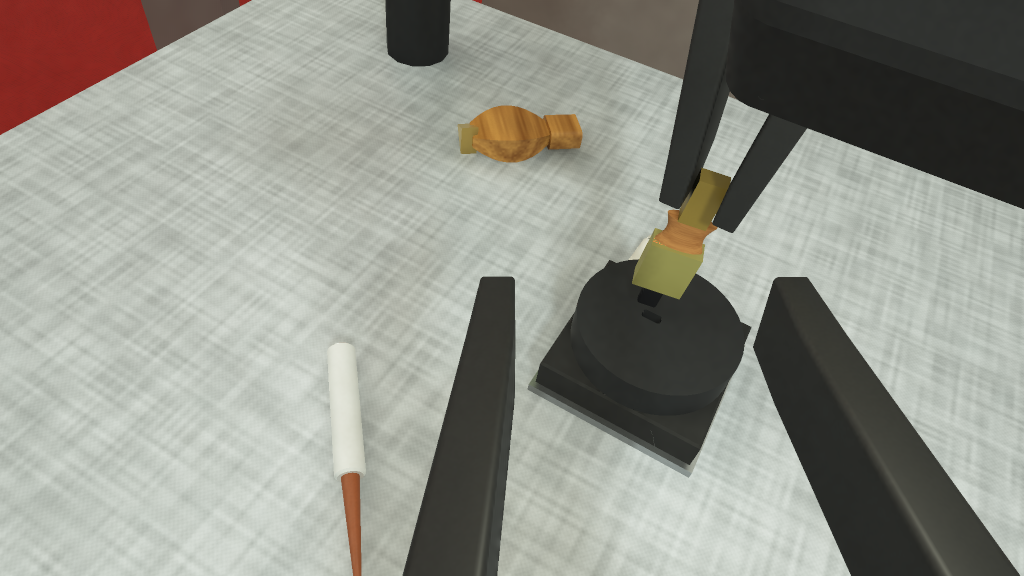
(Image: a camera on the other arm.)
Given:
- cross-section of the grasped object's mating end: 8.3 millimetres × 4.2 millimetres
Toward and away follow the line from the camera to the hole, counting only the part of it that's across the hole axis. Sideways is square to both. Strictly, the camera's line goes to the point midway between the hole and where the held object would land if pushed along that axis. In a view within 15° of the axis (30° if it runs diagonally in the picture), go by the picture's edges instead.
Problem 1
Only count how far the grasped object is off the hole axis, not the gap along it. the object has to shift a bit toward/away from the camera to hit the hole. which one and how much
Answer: toward, 0.8 mm
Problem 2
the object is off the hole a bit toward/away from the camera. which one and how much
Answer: away, 0.8 mm
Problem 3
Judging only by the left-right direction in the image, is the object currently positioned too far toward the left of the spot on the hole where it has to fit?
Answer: Yes
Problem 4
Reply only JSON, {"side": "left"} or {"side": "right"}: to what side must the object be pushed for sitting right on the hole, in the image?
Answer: {"side": "right"}
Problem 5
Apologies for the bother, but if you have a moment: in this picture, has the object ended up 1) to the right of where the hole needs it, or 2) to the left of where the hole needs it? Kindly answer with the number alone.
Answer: 2
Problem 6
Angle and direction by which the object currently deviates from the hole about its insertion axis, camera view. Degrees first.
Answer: 14.0° counterclockwise
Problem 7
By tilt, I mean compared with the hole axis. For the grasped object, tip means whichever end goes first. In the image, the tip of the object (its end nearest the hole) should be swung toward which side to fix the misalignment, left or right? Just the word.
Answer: right
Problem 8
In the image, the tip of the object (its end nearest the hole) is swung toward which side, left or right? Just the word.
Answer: left
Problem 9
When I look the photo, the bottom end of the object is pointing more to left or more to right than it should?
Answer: left
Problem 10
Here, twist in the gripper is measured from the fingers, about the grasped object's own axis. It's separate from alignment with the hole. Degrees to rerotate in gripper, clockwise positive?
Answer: +14.0°
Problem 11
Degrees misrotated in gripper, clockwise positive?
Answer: -14.0°
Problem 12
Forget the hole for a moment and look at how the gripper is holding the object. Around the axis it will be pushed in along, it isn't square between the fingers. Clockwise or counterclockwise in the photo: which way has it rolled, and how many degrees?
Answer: counterclockwise, 14.0 degrees
